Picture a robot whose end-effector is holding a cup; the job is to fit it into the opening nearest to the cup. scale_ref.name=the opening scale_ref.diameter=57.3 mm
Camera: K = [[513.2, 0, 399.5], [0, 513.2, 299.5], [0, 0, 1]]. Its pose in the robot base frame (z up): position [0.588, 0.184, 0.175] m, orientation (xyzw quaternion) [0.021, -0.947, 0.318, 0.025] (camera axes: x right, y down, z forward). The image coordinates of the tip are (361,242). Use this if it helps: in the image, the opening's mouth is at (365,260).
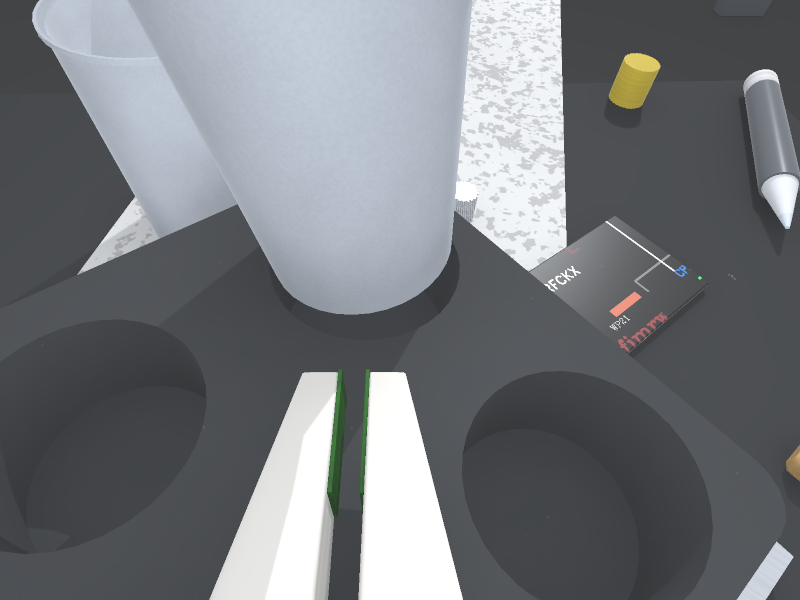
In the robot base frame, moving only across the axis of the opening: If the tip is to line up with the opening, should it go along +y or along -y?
+y
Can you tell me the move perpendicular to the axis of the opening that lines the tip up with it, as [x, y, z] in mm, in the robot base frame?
[-1.4, 2.5, 0.0]
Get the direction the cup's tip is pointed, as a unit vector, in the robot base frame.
[-0.15, 0.01, -0.99]
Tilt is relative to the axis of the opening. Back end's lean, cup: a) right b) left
b
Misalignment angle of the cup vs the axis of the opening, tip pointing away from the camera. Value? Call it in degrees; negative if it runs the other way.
-1
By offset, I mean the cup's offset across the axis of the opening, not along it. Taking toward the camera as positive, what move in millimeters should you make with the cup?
3 mm
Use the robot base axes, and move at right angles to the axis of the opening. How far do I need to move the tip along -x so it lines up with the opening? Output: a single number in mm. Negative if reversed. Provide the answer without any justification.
1
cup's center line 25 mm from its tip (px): (347,174)
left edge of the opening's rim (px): (270,259)
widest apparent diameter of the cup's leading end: 180 px
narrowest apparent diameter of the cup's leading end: 127 px
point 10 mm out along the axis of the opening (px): (366,237)
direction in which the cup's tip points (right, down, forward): [0.09, 0.61, 0.79]
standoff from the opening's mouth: 5 mm
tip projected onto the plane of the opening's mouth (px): (361,253)
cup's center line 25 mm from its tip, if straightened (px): (361,175)
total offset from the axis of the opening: 3 mm
